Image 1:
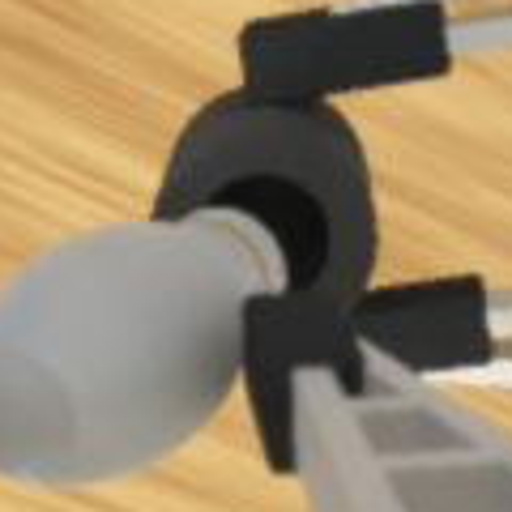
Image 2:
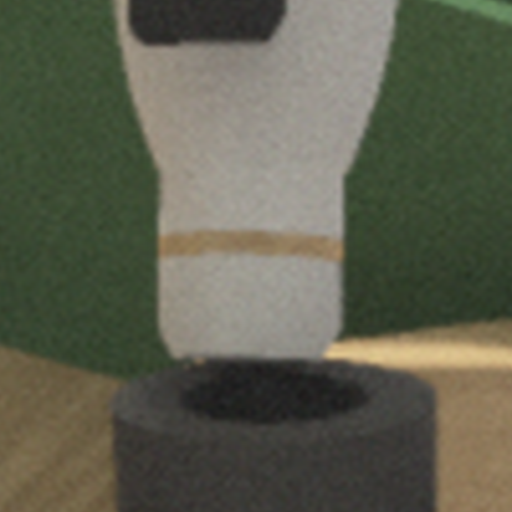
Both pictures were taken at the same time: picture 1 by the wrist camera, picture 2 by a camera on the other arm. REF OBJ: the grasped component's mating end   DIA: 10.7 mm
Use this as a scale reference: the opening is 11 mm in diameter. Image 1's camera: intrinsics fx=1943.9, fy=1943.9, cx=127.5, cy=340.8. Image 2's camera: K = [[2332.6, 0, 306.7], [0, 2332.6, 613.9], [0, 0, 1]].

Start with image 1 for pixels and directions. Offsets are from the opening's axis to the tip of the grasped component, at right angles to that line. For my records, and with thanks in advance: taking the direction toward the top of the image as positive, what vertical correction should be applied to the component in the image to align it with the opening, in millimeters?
+2 mm

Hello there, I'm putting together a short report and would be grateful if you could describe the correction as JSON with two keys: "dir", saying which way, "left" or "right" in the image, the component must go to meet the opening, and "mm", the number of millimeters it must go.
{"dir": "right", "mm": 3}

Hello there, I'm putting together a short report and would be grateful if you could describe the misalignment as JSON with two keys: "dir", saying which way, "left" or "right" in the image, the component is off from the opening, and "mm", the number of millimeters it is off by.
{"dir": "left", "mm": 3}

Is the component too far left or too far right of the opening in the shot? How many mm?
Left, 3 mm

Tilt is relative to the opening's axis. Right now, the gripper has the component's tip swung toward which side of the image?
Right

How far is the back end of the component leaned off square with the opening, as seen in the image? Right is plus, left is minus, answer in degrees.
-17°

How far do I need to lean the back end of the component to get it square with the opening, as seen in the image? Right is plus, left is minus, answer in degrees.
17°
